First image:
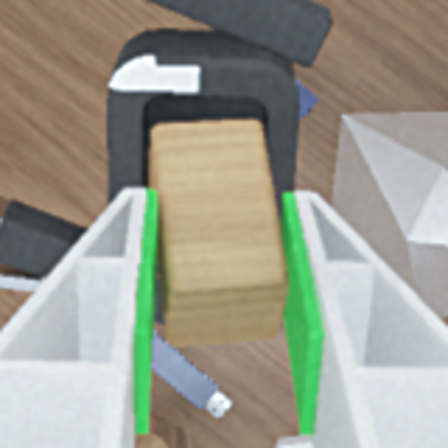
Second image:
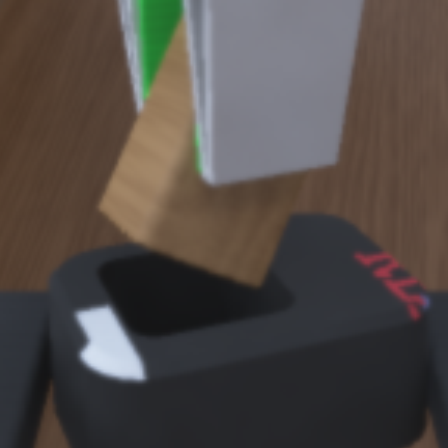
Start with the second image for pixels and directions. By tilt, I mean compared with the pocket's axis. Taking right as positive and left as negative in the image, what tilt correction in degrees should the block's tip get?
25°
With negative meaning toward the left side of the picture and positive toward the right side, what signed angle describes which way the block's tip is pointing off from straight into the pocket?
-25°
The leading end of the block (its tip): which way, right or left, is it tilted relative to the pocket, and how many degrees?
Left, 25°
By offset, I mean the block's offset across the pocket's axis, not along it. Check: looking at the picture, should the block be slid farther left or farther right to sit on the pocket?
Farther right
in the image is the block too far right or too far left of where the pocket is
too far left
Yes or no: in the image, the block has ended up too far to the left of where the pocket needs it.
Yes
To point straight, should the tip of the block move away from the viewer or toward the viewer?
away
